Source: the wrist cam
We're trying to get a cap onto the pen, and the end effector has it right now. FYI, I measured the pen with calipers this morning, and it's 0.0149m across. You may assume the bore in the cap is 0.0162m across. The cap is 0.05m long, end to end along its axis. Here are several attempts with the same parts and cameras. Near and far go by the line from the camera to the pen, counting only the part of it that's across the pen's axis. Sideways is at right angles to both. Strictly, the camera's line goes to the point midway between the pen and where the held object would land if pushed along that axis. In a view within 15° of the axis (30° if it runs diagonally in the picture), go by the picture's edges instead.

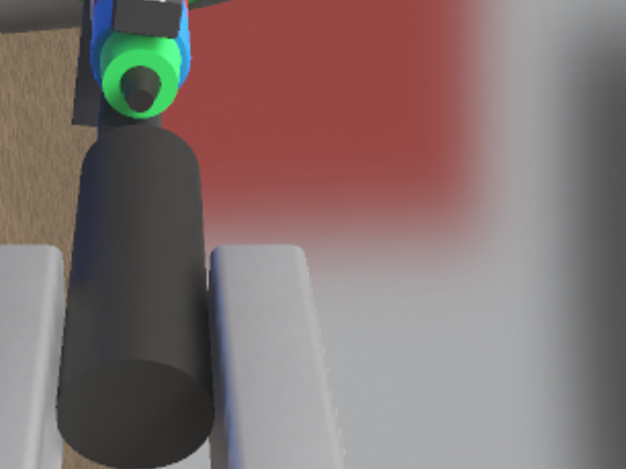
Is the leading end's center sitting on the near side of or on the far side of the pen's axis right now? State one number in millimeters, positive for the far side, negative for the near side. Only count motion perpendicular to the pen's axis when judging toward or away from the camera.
-2.7

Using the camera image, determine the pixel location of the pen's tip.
x=140, y=101

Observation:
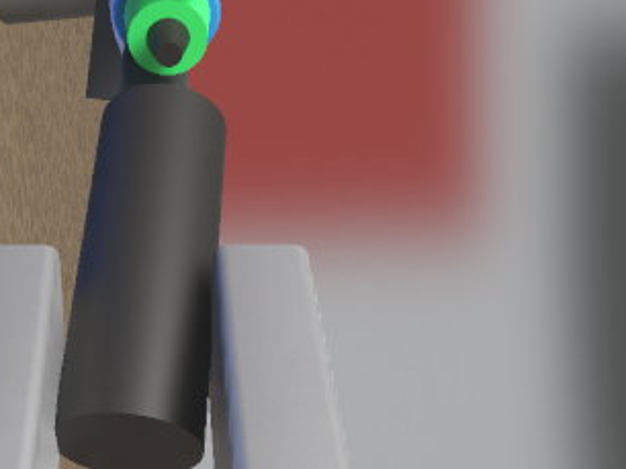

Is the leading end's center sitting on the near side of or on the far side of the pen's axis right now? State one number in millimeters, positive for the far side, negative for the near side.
-1.2

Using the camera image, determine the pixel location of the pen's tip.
x=168, y=54

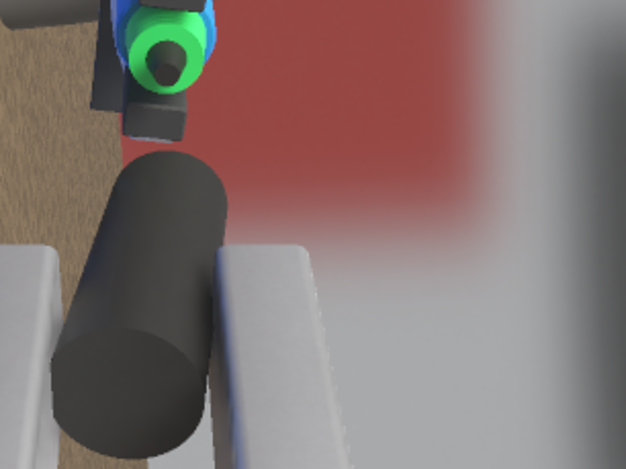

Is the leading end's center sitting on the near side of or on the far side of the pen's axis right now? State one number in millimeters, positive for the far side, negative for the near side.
5.6

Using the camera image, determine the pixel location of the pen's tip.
x=167, y=75

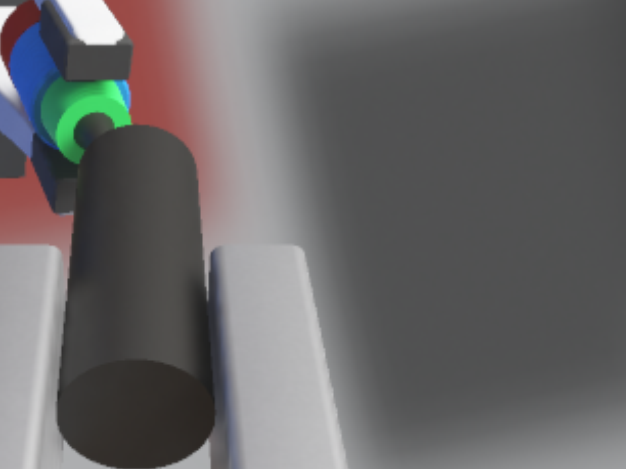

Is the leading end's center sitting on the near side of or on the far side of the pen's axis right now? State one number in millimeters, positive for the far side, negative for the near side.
-5.2

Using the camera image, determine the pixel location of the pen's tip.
x=103, y=148

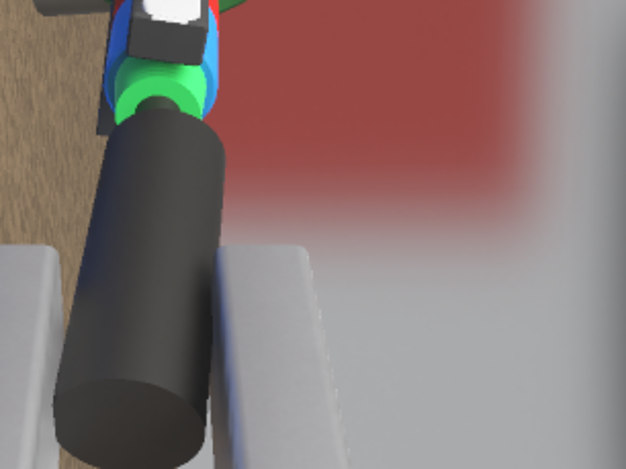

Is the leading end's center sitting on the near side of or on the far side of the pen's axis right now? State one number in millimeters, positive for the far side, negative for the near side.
0.2

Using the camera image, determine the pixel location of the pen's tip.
x=156, y=136
